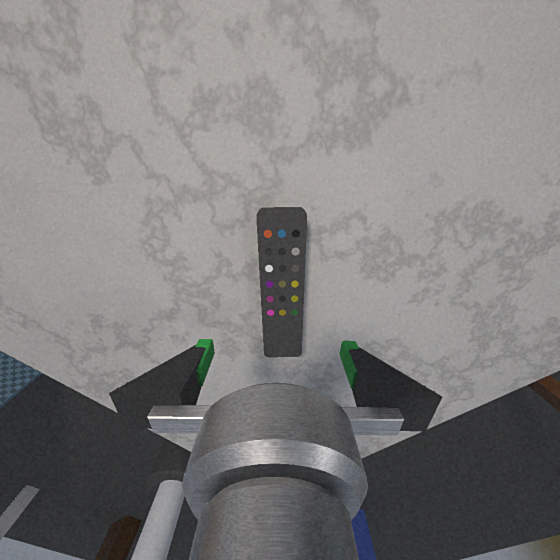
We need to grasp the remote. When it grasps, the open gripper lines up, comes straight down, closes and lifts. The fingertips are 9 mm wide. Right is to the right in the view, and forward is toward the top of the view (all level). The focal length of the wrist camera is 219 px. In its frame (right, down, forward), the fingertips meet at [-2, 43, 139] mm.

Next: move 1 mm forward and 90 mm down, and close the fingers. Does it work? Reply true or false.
true
